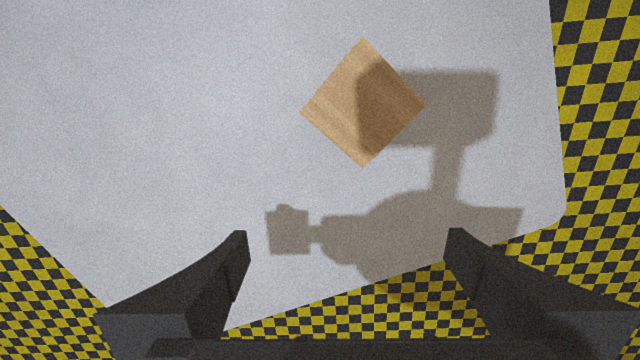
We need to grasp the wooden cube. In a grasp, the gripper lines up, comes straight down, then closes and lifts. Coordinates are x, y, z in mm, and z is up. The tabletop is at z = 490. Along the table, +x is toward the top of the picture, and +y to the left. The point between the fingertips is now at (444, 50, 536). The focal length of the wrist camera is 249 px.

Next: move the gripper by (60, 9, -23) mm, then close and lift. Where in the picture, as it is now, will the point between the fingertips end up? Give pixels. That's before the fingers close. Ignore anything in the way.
(329, 112)

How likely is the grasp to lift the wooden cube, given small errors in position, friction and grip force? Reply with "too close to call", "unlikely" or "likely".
likely

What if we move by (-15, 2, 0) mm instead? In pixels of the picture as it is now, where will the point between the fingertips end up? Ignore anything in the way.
(341, 268)

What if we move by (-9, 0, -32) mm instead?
(341, 225)

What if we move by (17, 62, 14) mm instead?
(202, 229)
